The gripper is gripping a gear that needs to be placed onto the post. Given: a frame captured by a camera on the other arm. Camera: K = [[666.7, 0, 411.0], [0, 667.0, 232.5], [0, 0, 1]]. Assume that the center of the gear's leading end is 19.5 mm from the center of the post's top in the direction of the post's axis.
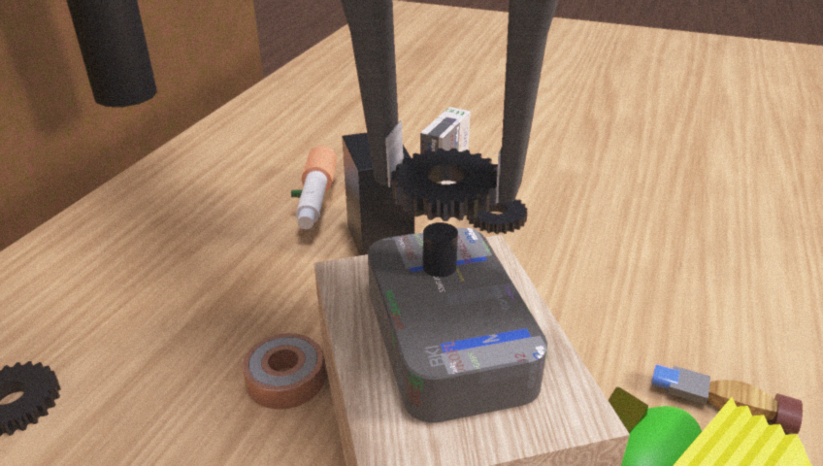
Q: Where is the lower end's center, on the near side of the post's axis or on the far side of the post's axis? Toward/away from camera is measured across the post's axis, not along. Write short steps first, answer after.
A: Lower end at [446, 190], post at [440, 231]
Gap along the axis ≈ 19.5 mm
Pushed straight on, it lands at [444, 233]
Its miss has a component of 1.7 px to the near side
Scale that way ≈ 1.44 px/mm
Offset = 1.7 / 1.44 = 1.2 mm
=> Near side
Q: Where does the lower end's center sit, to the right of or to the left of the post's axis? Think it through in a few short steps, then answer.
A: Lower end at [446, 190], post at [440, 231]
Gap along the axis ≈ 19.5 mm
Pushed straight on, it lands at [444, 233]
Its miss has a component of 4.5 px right
Scale that way ≈ 2.56 px/mm
Offset = 4.5 / 2.56 = 1.8 mm
=> Right
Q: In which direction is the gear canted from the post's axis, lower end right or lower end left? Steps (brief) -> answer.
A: Lower end at [446, 190]
10 mm back along its center line: [446, 167]
If it were straight, that would be at [447, 167]
The difference has a component of 0.9 px left
At about 2.74 px/mm, that's 0.9 / 2.74 = 0.3 mm
Its top leans asin(0.3 / 10) = 2° that way, so its lower end points right
=> Right
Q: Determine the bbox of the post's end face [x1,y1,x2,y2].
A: [423, 222, 458, 241]
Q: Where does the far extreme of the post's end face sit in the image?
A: [440, 222]
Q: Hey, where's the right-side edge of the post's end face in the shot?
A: [458, 232]
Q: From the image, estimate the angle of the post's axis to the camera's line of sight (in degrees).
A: 56°
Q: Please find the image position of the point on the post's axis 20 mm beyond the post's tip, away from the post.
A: [441, 187]
